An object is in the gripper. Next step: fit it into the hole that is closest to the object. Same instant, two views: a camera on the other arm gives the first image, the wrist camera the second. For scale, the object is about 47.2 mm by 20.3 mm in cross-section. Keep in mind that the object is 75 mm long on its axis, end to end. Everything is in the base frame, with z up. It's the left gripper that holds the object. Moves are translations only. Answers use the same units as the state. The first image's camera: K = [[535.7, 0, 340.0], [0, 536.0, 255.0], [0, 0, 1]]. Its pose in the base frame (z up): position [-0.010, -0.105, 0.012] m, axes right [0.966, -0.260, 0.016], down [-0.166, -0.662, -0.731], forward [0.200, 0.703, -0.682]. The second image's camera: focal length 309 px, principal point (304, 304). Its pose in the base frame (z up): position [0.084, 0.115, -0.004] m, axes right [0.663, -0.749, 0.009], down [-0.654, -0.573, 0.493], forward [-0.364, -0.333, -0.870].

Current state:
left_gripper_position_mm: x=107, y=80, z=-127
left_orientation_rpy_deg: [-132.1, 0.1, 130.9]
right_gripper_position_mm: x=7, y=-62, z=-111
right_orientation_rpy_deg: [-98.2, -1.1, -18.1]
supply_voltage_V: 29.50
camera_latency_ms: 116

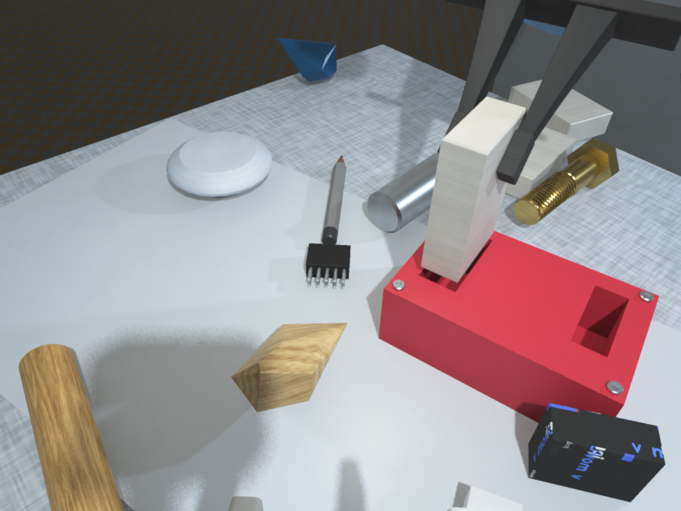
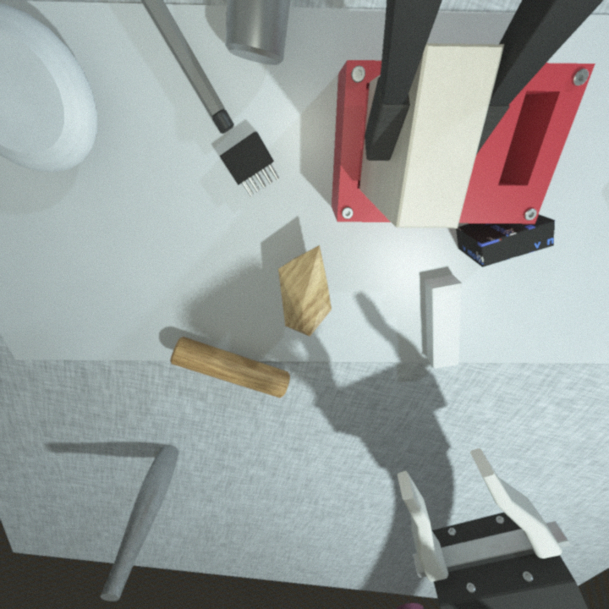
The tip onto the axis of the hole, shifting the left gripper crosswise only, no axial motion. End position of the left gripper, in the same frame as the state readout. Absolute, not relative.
x=107, y=80, z=-127
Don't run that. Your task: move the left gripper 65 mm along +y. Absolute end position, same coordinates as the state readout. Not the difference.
x=107, y=145, z=-127
